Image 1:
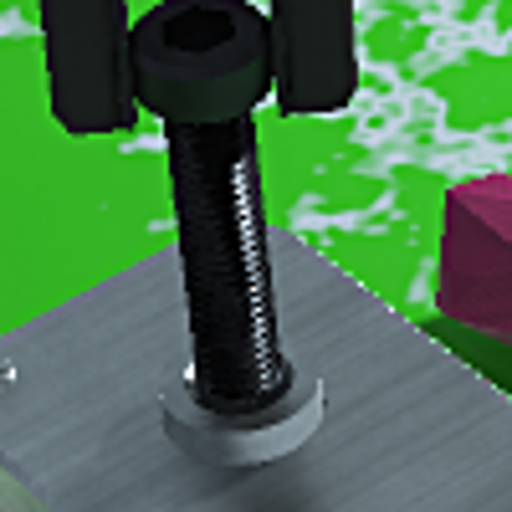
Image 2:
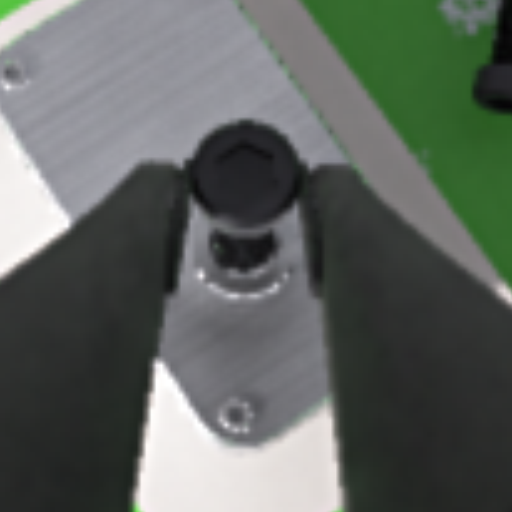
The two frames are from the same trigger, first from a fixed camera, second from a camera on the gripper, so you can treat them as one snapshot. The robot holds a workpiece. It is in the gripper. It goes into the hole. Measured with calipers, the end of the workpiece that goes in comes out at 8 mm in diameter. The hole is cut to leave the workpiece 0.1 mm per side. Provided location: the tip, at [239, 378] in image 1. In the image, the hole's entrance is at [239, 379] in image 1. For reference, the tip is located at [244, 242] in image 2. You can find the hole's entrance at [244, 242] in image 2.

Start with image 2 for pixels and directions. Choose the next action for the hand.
It's lined up and straight, so push it straight in.
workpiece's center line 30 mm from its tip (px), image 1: [208, 115]
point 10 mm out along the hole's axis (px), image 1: [229, 294]
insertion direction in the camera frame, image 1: [0.06, 0.81, 0.58]
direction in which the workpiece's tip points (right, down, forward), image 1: [0.06, 0.81, 0.58]
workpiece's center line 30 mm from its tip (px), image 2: [245, 191]
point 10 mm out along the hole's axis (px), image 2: [244, 227]
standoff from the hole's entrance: 0.2 mm
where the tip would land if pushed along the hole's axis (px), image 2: [244, 242]
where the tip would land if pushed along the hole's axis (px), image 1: [239, 379]
